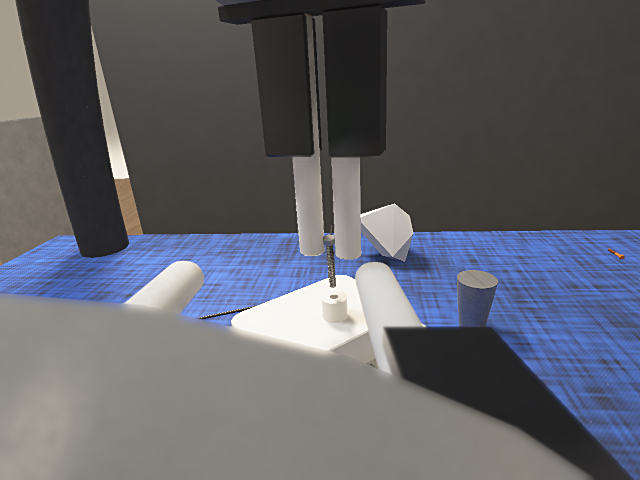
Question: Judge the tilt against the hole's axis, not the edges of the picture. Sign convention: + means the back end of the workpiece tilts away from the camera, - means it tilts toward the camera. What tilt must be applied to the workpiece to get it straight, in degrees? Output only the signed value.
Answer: +5.3
